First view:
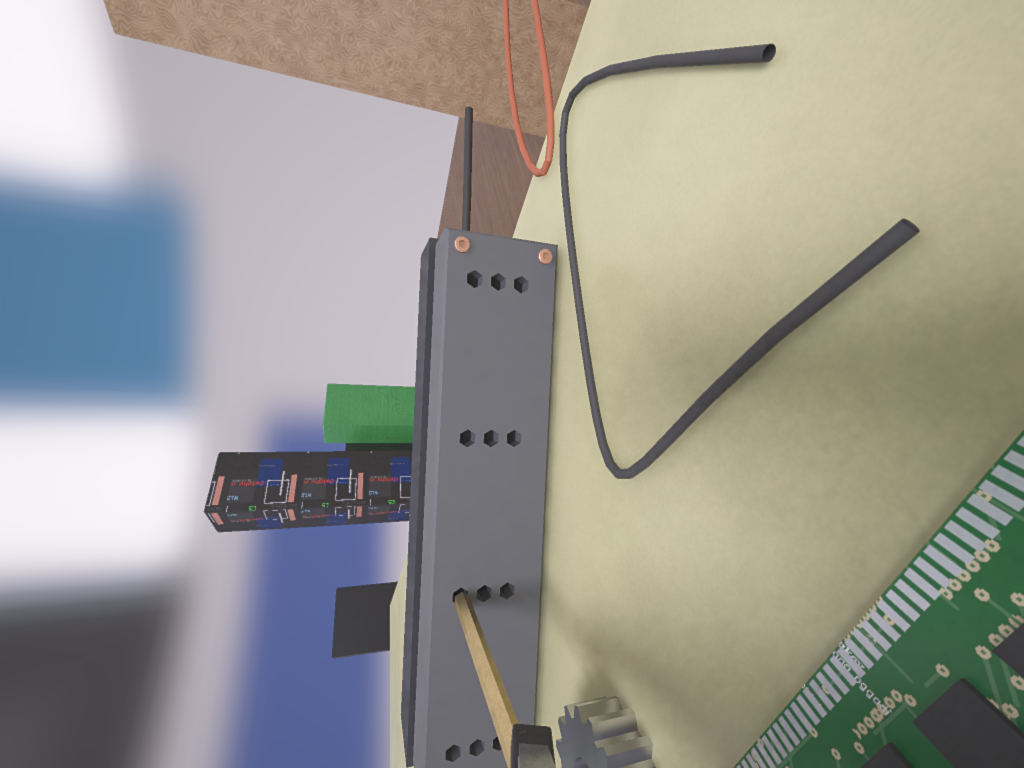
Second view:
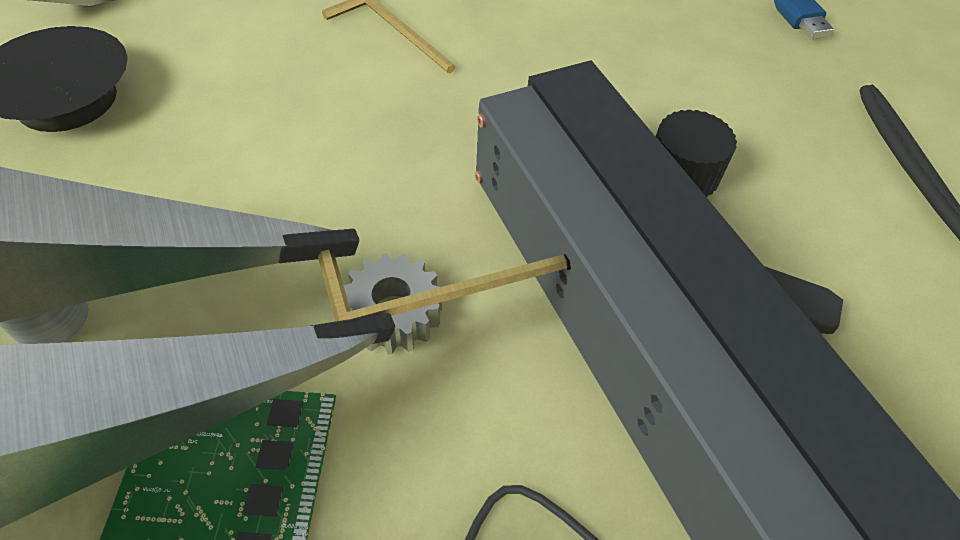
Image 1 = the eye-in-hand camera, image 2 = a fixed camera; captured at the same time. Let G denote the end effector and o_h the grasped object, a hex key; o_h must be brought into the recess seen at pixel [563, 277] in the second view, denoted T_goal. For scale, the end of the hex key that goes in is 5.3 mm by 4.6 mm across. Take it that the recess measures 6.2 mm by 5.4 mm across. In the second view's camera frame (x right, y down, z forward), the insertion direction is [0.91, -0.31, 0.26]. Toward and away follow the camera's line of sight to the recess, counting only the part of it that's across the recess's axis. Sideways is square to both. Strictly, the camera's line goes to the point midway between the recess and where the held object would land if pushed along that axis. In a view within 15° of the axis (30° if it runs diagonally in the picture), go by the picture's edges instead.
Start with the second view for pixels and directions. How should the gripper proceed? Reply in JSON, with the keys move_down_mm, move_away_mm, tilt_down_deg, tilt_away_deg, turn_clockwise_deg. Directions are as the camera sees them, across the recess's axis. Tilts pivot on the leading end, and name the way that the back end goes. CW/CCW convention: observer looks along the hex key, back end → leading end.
{"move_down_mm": 4.8, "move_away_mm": 6.6, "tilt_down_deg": 4, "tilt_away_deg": -2, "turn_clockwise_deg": -3}
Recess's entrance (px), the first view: (484, 593)
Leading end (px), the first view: (461, 598)
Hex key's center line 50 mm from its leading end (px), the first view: (504, 720)
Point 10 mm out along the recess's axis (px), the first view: (492, 608)
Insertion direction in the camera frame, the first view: [-0.32, -0.02, 0.95]
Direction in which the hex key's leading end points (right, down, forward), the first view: [-0.31, -0.10, 0.94]
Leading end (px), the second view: (564, 261)
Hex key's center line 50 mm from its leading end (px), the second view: (417, 300)
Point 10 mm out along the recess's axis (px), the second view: (536, 286)
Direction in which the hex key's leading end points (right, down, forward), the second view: [0.94, -0.25, 0.23]
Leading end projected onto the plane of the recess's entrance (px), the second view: (565, 261)
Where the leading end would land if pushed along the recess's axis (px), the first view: (461, 598)
